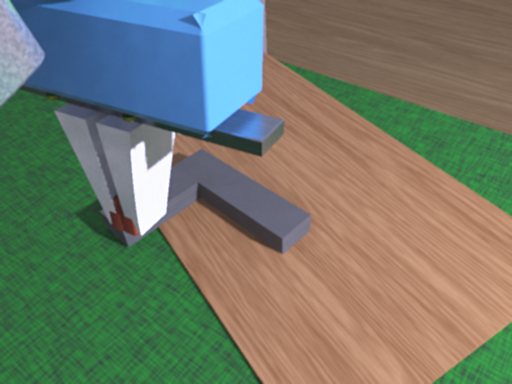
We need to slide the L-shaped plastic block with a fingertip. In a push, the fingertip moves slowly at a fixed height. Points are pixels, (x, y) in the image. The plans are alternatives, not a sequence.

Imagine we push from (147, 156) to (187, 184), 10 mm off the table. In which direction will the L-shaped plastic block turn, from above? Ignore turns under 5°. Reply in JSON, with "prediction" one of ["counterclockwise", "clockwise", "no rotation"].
{"prediction": "no rotation"}

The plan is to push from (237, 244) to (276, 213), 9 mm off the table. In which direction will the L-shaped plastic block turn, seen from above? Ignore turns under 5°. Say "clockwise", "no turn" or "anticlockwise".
anticlockwise

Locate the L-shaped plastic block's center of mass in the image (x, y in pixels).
(206, 199)

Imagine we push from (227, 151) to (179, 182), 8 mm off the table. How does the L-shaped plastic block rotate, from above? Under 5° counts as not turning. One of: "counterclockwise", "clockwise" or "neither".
counterclockwise

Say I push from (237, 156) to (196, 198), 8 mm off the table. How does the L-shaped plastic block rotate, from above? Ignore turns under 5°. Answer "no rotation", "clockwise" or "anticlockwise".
anticlockwise

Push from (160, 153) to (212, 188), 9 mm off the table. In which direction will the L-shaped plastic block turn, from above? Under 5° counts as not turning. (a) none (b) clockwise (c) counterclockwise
b
